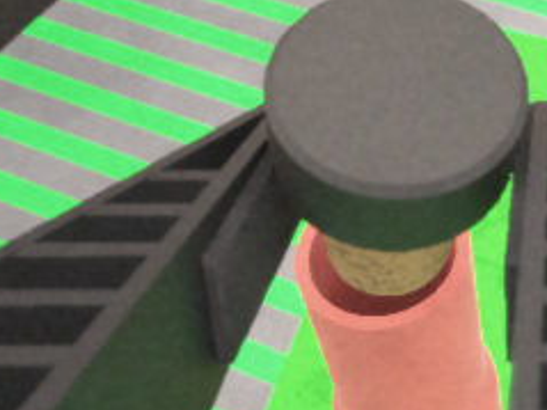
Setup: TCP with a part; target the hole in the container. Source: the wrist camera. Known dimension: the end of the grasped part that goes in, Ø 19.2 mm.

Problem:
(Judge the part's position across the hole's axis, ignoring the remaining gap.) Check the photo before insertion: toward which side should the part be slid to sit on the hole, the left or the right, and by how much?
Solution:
The left, 1.1 mm
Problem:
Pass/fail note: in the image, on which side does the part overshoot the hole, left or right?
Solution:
Right
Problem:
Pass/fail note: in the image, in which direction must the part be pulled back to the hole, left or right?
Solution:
Left
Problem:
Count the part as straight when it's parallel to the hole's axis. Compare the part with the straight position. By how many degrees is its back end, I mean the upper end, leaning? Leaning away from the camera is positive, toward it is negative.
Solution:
-8°
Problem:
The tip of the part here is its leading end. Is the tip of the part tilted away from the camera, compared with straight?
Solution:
Yes
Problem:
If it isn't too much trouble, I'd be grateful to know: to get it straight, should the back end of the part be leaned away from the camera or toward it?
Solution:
Away
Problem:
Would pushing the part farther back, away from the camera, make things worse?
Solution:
No
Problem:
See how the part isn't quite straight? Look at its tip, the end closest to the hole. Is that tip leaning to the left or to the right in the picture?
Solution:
Left
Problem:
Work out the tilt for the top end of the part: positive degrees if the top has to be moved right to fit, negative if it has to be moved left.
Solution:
-7°
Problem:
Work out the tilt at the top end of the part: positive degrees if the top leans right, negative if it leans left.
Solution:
+7°
